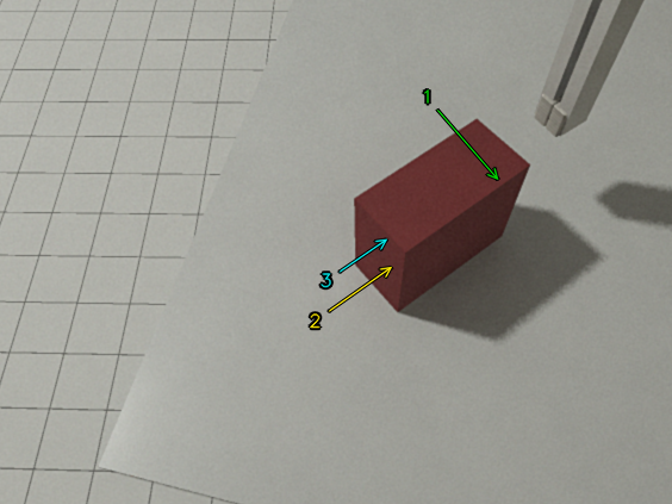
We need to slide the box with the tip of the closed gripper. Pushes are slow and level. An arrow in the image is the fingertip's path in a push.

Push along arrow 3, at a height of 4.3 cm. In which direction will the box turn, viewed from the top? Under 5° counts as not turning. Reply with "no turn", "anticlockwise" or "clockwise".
no turn
